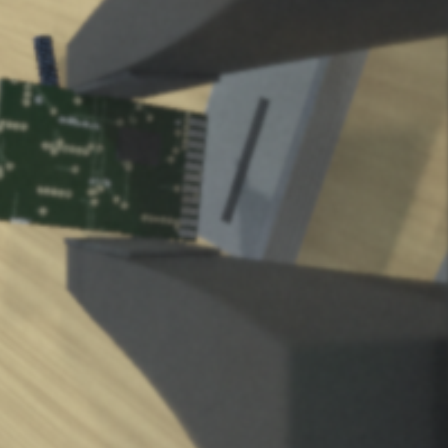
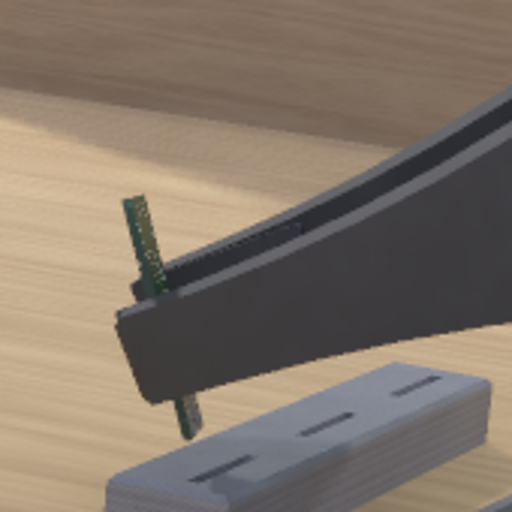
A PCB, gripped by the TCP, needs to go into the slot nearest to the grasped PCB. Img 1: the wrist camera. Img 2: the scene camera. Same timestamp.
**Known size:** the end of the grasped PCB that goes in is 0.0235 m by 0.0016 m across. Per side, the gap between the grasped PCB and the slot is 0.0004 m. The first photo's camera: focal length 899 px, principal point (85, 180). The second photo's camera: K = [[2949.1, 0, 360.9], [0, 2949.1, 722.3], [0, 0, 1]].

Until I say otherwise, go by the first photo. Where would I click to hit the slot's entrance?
(244, 161)

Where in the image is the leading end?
(200, 178)

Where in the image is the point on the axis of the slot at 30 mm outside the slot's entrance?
(133, 159)

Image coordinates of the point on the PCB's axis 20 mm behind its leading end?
(102, 163)

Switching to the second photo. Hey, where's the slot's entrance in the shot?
(223, 468)

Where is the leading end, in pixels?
(194, 434)

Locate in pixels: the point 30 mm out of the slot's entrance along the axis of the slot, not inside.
(239, 292)

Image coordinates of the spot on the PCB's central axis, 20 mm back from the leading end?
(163, 317)

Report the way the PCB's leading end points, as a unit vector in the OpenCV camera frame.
[0.24, 0.95, 0.19]

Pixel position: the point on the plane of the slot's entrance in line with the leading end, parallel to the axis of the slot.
(191, 469)

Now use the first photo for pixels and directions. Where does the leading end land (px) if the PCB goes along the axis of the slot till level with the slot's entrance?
(221, 178)

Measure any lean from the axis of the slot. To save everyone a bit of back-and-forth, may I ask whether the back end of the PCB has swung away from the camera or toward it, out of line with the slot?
Away

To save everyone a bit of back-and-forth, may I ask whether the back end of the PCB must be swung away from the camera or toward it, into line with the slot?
Toward

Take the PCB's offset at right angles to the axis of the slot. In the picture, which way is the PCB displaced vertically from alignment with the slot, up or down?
Down

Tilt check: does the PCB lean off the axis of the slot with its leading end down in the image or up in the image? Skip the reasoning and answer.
Down

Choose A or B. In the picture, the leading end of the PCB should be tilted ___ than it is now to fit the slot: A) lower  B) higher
B

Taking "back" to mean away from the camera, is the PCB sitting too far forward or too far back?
too far back

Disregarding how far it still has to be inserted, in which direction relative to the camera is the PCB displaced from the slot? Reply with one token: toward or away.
away

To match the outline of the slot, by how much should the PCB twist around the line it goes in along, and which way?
Clockwise, 21°.

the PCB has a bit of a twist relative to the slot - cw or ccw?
ccw

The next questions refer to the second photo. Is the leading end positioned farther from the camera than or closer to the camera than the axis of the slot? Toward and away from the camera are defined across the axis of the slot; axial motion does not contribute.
Closer

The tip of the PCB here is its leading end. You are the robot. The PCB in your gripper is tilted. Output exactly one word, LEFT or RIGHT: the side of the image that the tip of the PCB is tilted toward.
RIGHT

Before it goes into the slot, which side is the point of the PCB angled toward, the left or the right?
It's angled toward the right.

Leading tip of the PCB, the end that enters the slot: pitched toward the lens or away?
Toward the lens

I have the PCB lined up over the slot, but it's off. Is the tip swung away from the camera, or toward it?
Toward the camera.
